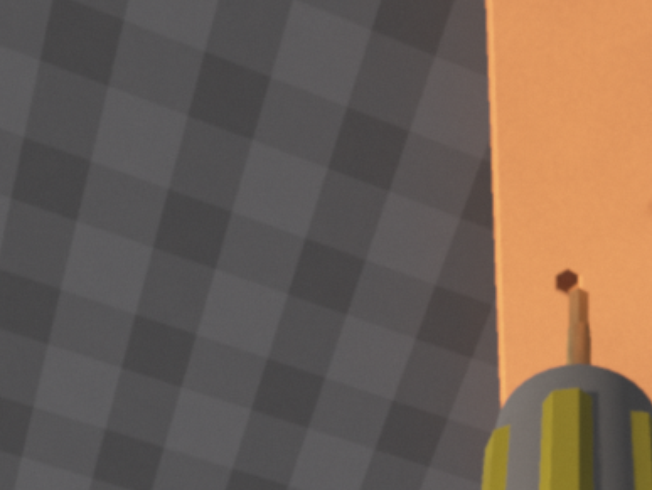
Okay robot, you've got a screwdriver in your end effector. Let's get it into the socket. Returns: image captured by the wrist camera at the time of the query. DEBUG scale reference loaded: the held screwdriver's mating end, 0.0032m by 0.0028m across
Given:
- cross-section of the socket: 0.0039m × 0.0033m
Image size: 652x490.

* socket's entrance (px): (568, 282)

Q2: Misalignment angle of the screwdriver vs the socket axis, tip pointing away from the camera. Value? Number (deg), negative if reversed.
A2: -6

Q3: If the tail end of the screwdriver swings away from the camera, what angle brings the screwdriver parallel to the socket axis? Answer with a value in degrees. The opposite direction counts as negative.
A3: -6
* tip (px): (578, 297)

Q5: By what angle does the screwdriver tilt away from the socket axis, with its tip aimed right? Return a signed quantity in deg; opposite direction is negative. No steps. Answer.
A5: +6

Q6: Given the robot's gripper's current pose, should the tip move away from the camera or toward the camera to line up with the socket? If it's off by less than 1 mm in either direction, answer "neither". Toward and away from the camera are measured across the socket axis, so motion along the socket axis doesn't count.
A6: away

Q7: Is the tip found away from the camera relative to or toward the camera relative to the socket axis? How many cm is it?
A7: toward, 0.33 cm
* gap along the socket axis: 1.55 cm
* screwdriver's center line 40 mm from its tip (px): (578, 460)
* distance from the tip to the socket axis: 0.35 cm
